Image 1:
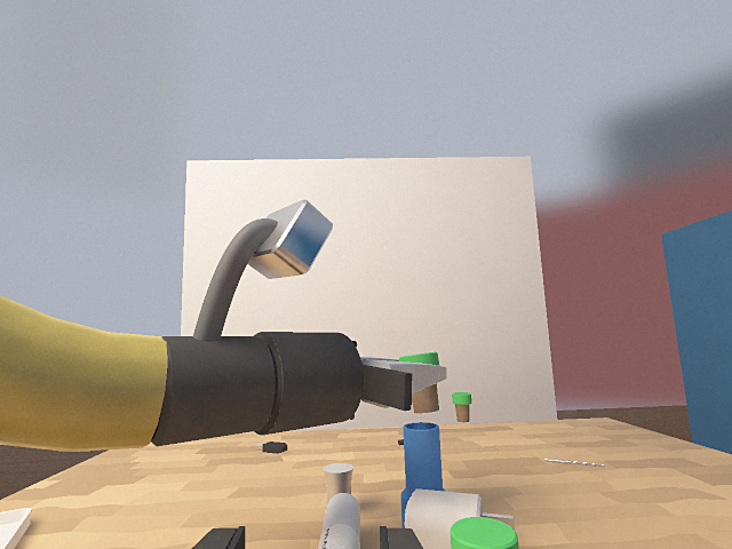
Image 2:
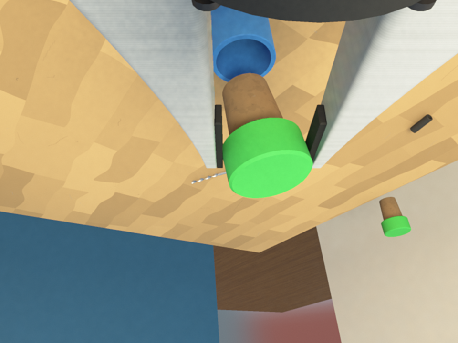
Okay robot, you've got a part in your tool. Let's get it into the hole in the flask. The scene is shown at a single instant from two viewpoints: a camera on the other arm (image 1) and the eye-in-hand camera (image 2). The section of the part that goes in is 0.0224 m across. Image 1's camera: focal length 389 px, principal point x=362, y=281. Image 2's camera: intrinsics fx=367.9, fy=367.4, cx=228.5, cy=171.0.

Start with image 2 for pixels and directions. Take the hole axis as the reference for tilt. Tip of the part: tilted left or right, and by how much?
Left by 7°
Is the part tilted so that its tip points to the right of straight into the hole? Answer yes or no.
no
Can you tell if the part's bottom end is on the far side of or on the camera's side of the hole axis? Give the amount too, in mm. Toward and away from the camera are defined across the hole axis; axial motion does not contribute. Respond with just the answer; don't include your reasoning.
Far side, 7.0 mm
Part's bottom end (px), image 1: x=426, y=411
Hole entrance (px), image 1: x=420, y=426
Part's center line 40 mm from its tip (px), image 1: x=418, y=359
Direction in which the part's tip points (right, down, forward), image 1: [0.13, 0.97, -0.22]
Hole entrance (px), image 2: x=243, y=61
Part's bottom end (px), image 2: x=244, y=90
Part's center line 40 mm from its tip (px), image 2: x=268, y=168
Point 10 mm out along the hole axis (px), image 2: x=246, y=78
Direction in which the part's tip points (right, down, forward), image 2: [-0.20, -0.83, 0.52]
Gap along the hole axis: 10.0 mm
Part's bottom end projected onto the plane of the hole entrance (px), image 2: x=242, y=73
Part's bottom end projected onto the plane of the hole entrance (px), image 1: x=427, y=424
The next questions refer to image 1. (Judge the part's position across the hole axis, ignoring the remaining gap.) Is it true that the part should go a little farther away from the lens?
No
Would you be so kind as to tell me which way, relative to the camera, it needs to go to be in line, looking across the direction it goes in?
Toward the camera
